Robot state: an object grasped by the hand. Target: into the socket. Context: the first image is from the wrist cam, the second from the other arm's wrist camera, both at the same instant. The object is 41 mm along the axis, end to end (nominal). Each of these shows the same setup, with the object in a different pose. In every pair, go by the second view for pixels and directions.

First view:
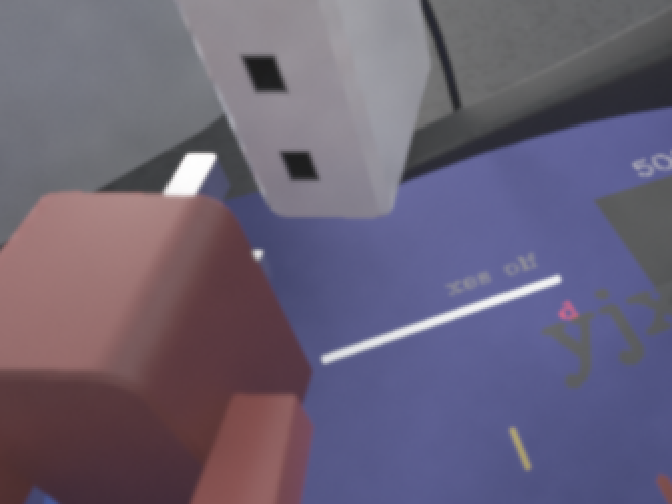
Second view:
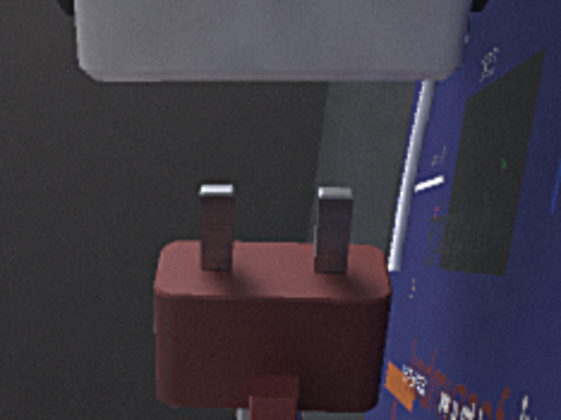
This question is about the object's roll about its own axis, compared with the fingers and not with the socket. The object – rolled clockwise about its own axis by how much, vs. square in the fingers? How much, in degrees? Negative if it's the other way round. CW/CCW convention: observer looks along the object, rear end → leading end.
0
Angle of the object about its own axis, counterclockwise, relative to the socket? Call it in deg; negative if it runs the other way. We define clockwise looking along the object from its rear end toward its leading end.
0
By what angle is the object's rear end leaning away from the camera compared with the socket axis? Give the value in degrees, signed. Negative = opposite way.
0

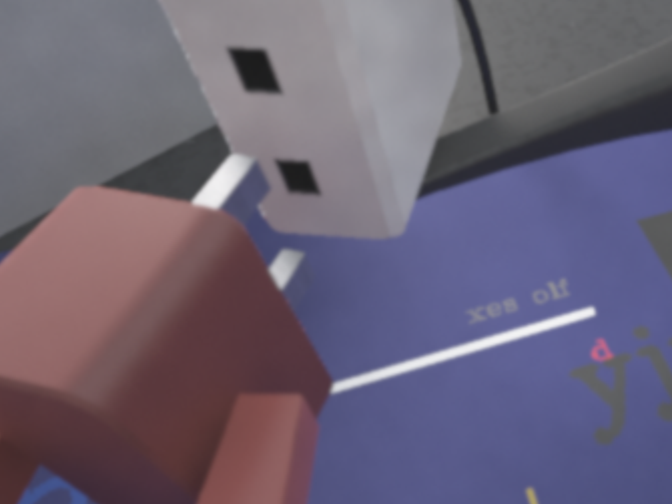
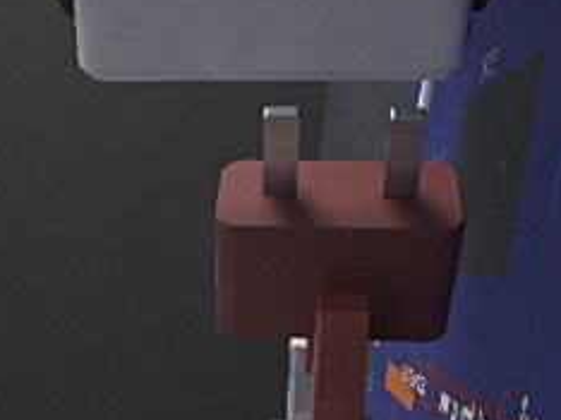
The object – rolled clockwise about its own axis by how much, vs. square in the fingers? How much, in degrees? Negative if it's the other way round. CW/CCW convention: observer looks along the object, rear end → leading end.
-2
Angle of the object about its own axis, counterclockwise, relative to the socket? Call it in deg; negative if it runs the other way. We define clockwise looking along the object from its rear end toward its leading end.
+2
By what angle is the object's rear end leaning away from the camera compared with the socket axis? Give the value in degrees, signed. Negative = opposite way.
+8

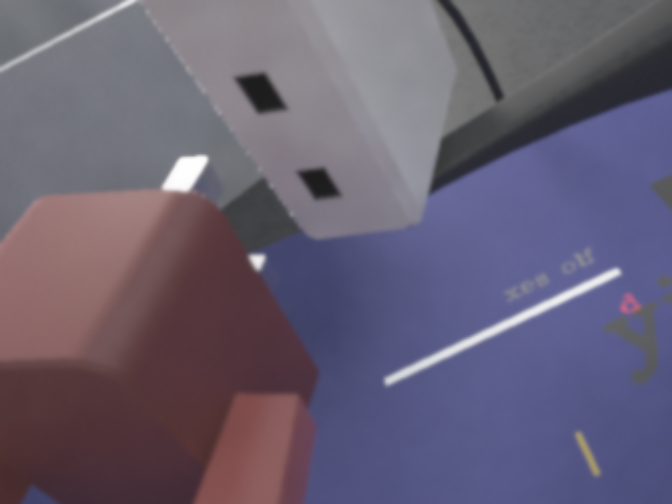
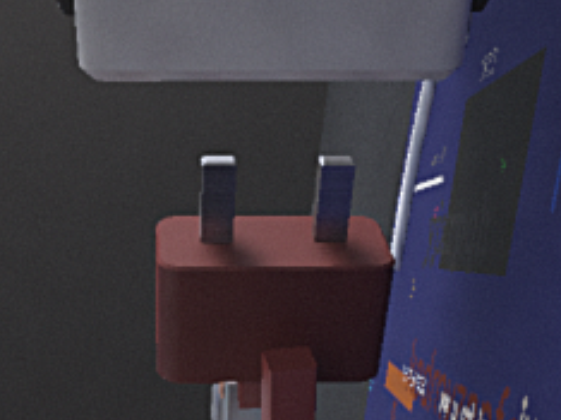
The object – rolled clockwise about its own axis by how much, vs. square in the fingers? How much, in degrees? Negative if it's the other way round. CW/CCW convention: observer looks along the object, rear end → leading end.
-5
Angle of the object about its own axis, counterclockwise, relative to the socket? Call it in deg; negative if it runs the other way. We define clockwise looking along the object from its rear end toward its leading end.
-6
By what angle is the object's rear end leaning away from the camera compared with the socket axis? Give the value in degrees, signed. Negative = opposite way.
-1
